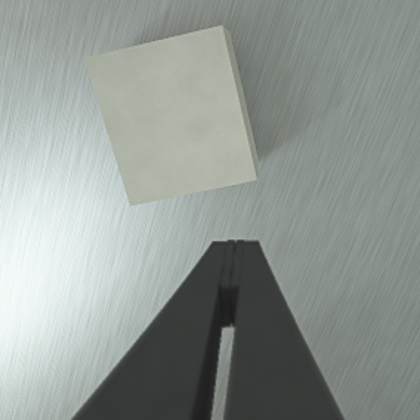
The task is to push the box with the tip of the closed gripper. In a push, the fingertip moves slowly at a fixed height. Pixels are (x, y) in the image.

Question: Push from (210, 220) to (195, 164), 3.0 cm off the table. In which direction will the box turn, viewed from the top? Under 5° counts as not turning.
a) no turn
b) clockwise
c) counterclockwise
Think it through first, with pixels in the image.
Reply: In the image, it goes mostly up.
The center of mass is at (181, 115).
The push's line passes through the center of mass.
Pushing up, through the center of mass, slides it with almost no turn.
Answer: a
